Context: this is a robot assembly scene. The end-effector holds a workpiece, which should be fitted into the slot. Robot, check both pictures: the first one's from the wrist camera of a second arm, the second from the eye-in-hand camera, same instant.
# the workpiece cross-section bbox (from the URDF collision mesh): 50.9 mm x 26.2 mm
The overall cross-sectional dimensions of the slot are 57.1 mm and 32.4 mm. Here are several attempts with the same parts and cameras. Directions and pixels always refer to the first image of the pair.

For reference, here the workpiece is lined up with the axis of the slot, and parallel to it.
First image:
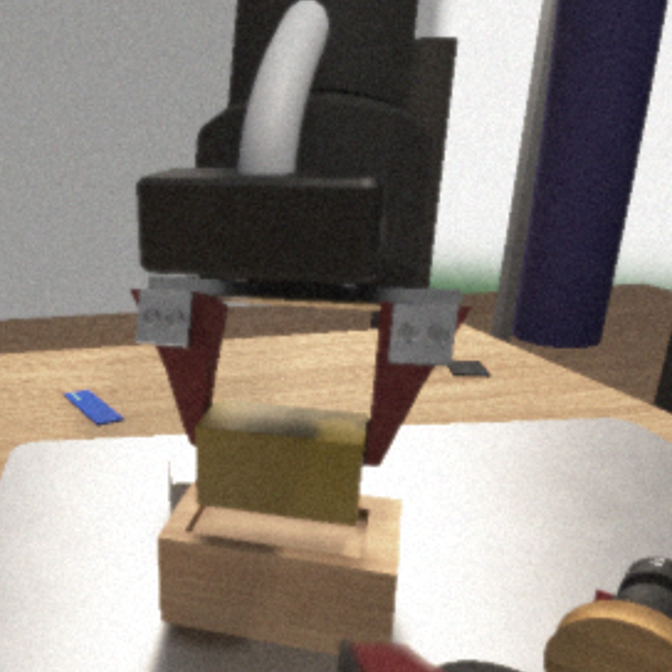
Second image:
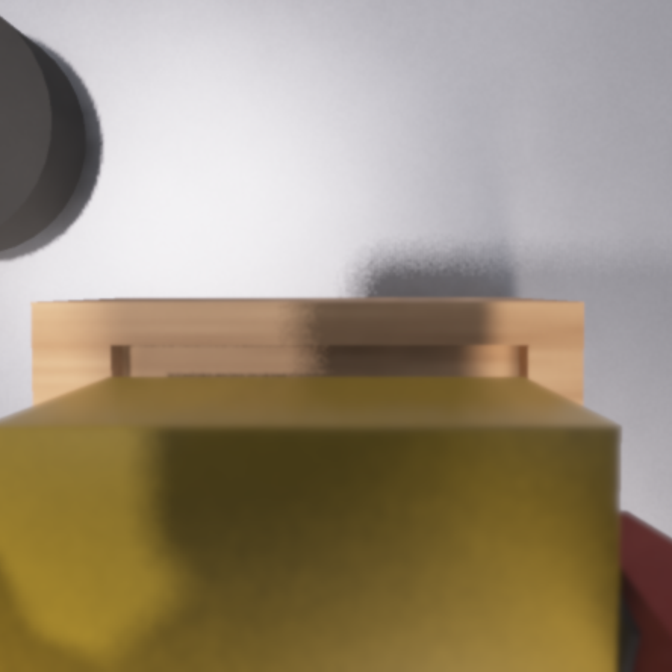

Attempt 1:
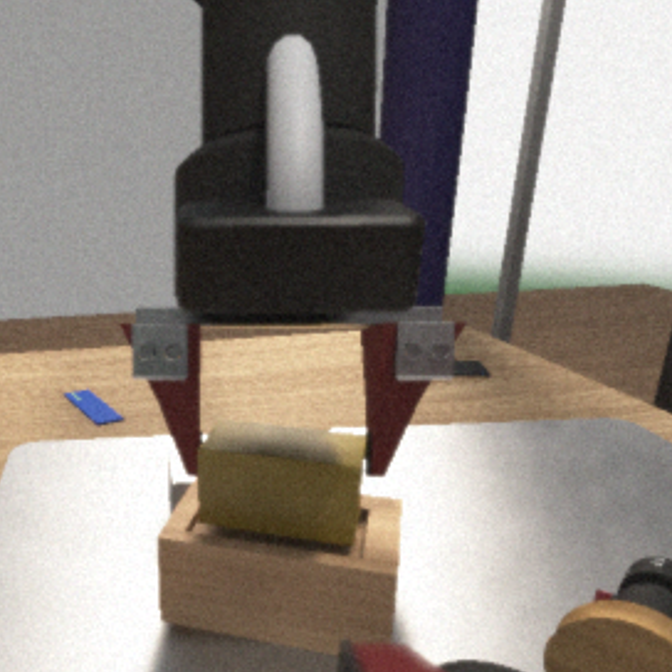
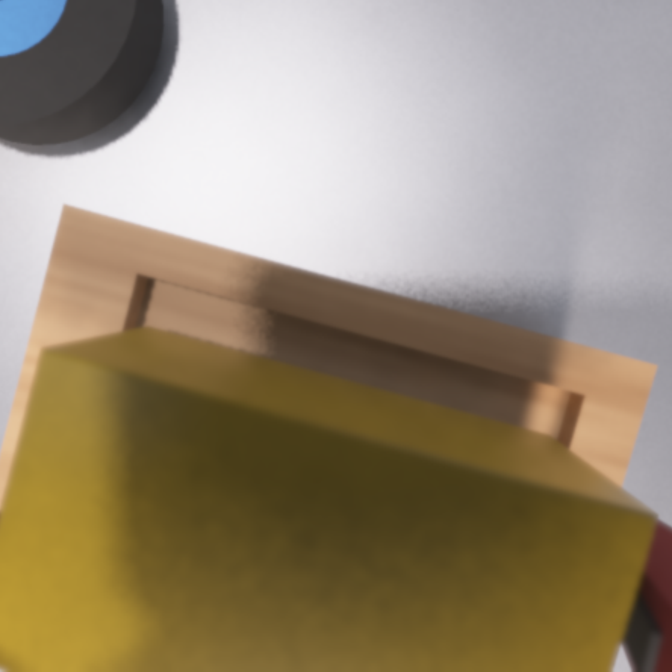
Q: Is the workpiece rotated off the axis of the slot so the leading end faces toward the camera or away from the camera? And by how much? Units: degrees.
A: 0°
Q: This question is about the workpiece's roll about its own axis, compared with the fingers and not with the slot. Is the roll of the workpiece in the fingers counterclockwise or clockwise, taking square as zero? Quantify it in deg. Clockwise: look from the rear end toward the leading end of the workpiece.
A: Clockwise, 15°
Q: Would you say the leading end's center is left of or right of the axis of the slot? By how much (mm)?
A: 0 mm
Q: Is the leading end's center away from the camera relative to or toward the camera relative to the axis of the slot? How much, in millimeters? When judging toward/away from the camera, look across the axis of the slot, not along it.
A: Away, 3 mm
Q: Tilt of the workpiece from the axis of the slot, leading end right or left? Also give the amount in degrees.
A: 0°

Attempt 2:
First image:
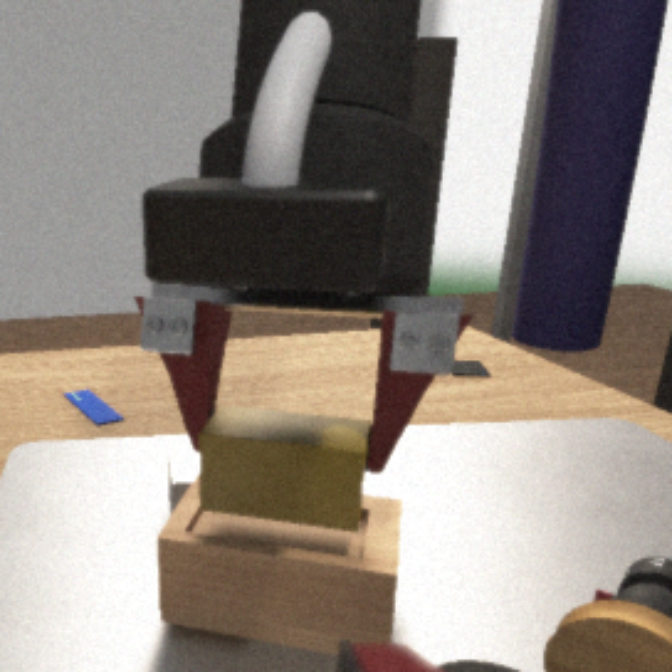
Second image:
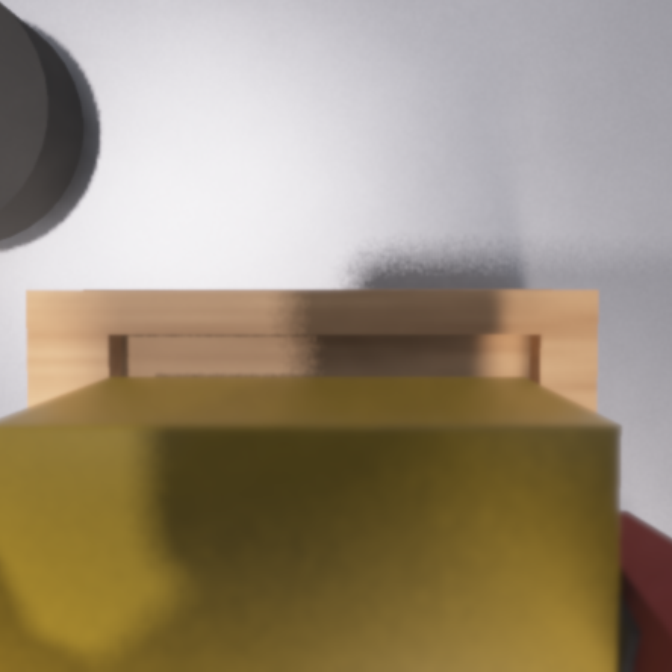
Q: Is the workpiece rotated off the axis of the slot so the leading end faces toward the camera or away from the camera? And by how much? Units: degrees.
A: 0°
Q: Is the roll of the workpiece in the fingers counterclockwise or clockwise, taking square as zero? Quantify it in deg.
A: 0°
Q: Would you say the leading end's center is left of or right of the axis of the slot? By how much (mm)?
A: Right, 1 mm
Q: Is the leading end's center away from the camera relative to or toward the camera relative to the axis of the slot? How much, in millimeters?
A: Away, 2 mm
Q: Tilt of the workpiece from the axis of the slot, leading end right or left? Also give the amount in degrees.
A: 0°

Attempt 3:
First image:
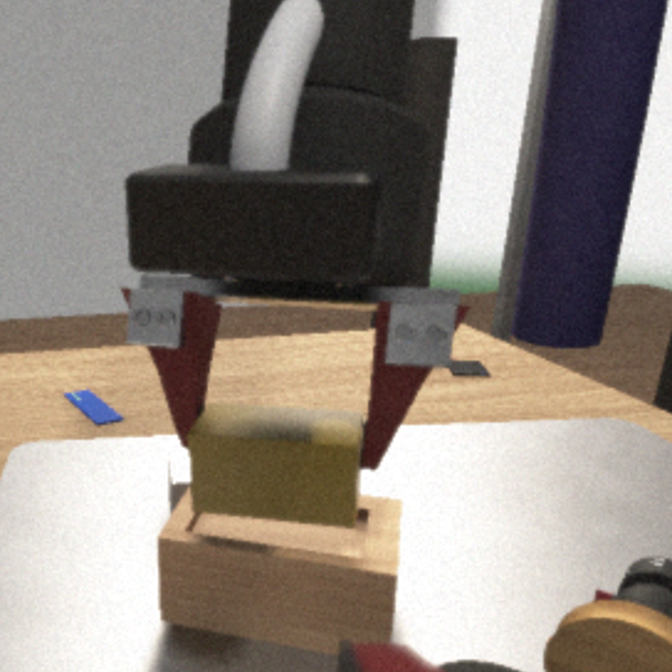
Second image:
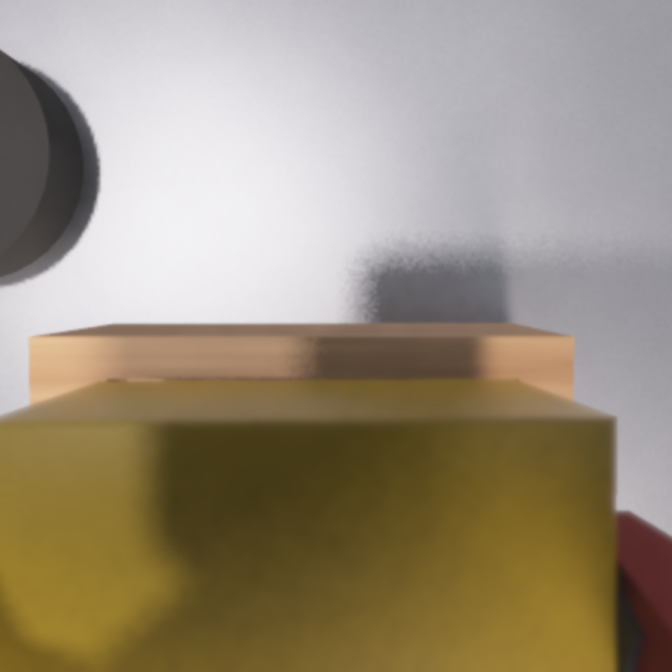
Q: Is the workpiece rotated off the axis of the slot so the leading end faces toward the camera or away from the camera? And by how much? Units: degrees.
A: Away, 1°
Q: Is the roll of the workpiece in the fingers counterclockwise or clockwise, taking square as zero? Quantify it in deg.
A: 0°
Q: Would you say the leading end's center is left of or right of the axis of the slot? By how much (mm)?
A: Left, 1 mm
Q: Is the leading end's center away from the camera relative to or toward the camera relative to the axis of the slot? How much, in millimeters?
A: Toward, 4 mm
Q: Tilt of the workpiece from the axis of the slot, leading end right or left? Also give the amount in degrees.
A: Right, 3°

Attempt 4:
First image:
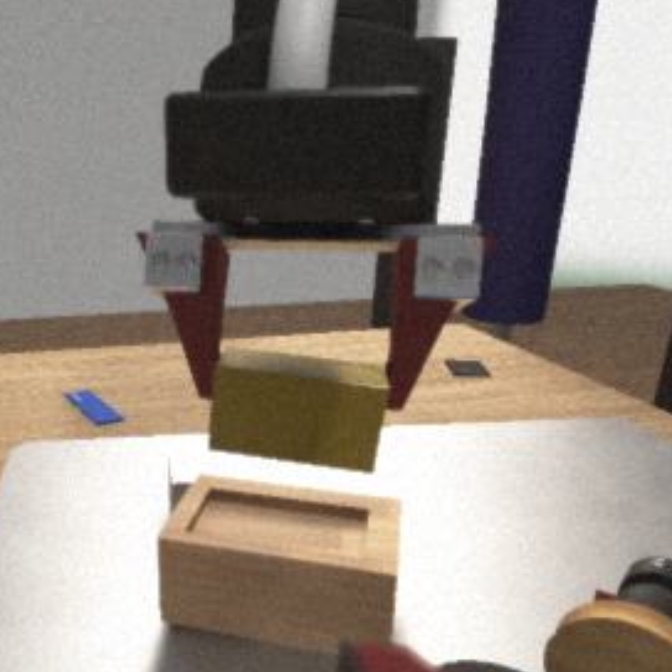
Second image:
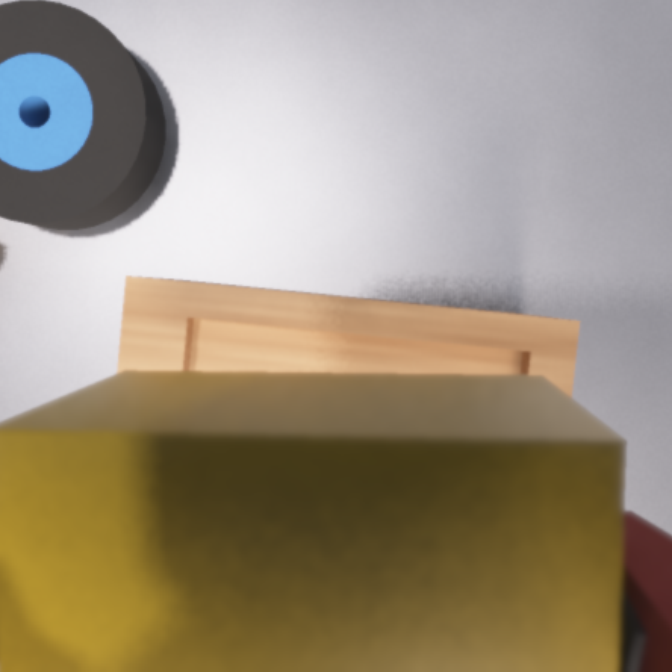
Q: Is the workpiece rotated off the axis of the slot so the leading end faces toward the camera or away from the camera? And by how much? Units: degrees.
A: Toward, 3°
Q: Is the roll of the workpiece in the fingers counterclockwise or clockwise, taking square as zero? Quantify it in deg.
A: 0°
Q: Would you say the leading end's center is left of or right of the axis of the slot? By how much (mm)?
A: Right, 3 mm
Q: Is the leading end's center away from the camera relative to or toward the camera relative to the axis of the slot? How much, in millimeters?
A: 0 mm
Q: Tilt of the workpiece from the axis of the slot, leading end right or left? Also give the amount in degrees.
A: Left, 4°

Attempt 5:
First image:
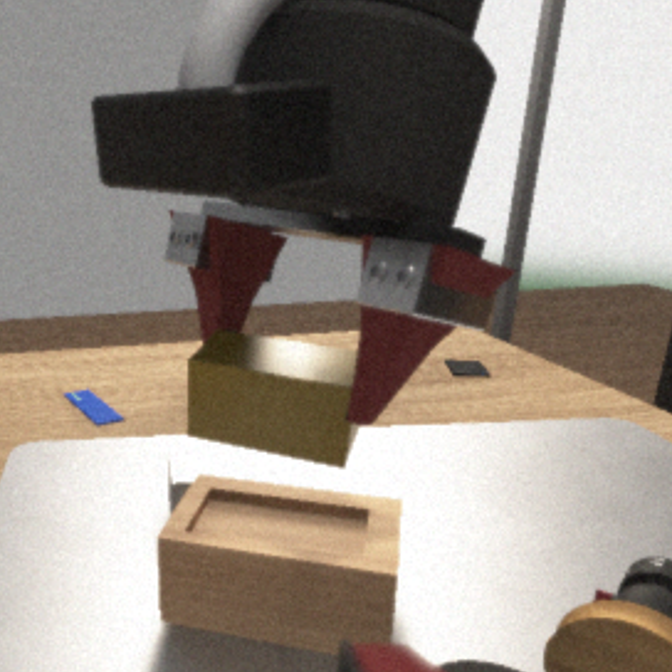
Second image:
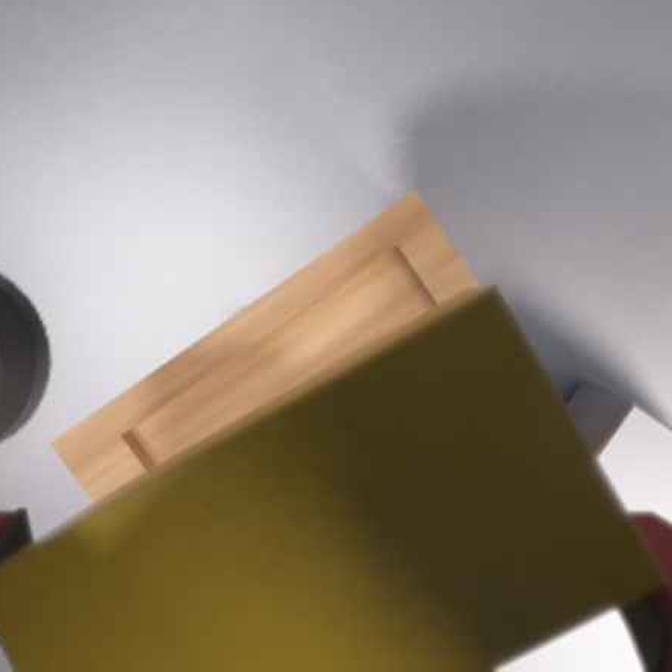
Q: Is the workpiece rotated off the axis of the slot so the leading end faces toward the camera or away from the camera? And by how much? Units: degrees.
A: Away, 7°
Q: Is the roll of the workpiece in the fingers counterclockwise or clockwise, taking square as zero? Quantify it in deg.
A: Counterclockwise, 30°
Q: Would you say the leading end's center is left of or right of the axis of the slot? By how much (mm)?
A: Left, 3 mm
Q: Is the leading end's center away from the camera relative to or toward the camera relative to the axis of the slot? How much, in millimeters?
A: Away, 3 mm
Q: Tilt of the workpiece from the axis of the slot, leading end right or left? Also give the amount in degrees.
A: Left, 2°
